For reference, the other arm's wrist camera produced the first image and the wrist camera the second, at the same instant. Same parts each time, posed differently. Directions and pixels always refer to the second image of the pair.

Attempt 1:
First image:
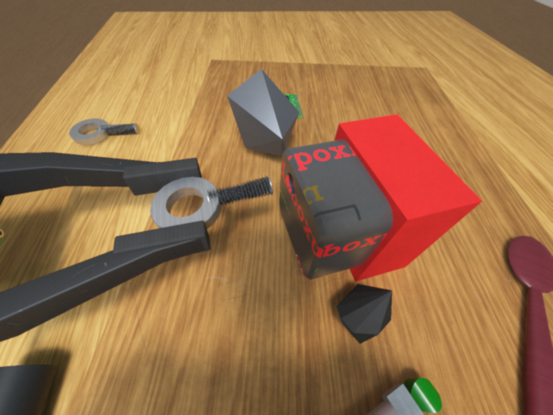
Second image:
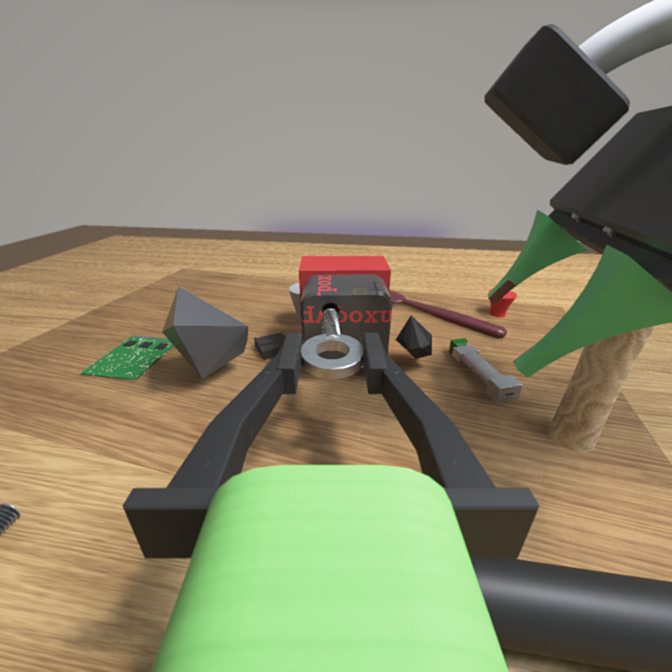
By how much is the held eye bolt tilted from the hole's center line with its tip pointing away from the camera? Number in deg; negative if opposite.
-3
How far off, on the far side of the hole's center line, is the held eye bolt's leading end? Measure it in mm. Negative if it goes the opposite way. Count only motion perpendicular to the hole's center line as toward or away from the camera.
-2.1
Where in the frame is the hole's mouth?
(330, 311)

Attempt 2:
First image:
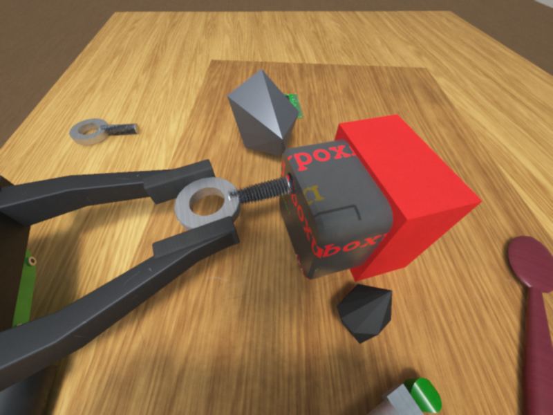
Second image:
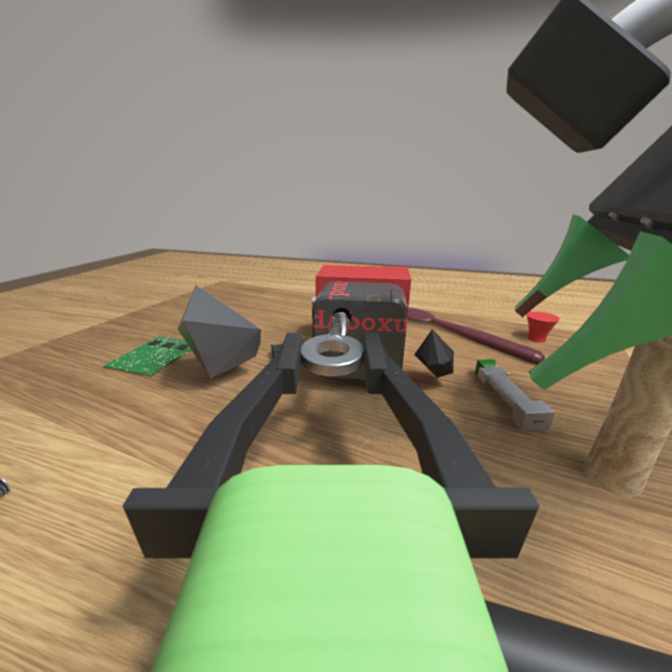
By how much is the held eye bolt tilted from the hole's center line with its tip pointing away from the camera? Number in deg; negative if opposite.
-3
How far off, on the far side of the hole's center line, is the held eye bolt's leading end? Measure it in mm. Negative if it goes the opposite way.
1.4
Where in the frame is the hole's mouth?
(341, 317)
